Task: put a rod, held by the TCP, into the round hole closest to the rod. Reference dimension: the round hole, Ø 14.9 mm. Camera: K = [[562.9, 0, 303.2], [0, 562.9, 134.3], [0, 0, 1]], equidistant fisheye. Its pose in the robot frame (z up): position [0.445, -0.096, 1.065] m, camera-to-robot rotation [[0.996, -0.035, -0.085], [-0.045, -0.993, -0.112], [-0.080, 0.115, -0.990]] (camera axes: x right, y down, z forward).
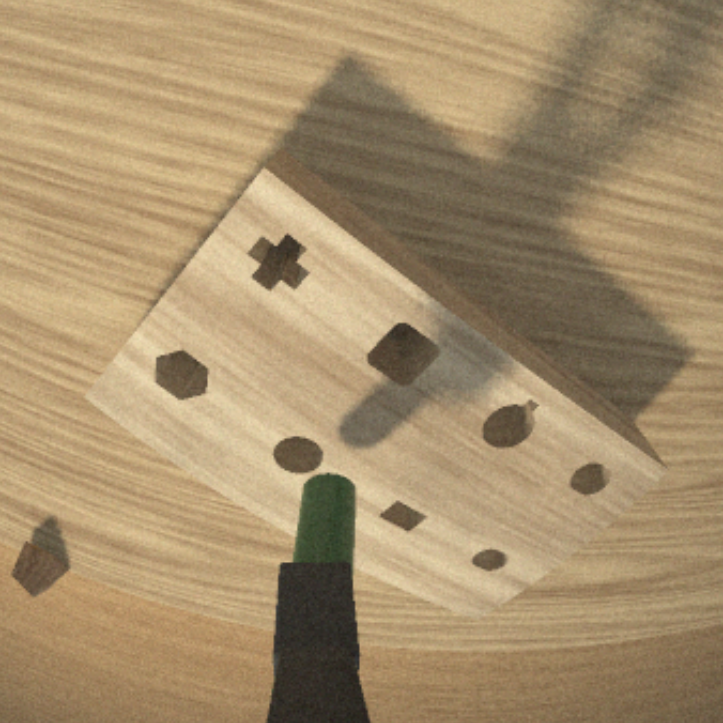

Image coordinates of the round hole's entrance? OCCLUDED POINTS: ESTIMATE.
(298, 455)
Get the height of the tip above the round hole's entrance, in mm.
15.3
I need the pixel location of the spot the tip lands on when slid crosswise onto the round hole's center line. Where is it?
(293, 488)
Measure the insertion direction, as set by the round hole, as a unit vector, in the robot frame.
[0.00, 0.00, -1.00]
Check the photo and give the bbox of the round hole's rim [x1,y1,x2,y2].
[273, 436, 323, 473]
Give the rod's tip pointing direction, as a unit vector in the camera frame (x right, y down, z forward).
[0.09, -0.19, 0.98]
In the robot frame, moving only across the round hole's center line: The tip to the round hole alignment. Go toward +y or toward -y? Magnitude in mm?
0.6 mm +y
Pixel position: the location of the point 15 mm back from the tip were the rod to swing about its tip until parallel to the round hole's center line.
(326, 528)
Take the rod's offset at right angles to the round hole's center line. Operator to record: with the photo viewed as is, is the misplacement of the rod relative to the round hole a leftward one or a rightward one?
Rightward
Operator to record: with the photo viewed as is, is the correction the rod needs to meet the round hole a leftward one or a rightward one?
Leftward
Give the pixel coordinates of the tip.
(329, 490)
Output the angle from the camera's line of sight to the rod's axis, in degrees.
47
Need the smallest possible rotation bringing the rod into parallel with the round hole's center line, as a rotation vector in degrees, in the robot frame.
[-4, 1, 0]
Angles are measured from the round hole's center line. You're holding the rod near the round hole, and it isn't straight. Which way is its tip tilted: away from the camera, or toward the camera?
toward
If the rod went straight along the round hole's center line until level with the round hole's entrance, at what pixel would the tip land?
(331, 457)
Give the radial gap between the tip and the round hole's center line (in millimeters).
9.9
